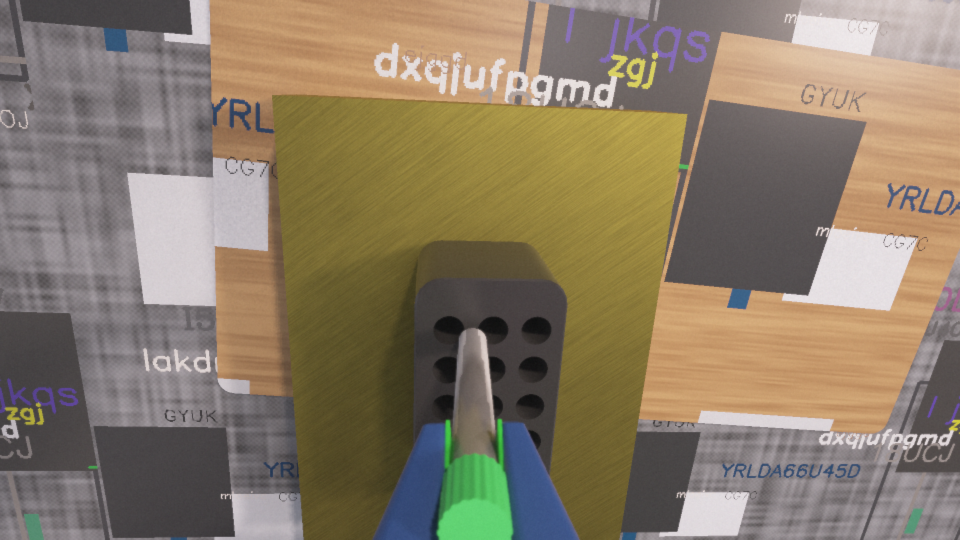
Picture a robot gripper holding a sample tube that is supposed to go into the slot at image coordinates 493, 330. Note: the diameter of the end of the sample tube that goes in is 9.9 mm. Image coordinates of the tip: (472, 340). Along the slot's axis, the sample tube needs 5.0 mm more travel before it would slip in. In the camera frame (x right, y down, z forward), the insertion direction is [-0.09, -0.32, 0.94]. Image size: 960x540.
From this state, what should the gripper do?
Tilt the sample tube's back end 2 degrees to the right and 9 degrees further from the camera, pivoting on its tip. Move the sample tube 8.0 mm to the right. Then slide it straight in.
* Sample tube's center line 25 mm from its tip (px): (472, 364)
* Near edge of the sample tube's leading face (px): (470, 328)
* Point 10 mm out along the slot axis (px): (496, 342)
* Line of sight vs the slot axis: 26 degrees
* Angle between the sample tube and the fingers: 43 degrees
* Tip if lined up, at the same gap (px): (494, 336)
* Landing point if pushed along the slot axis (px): (471, 334)
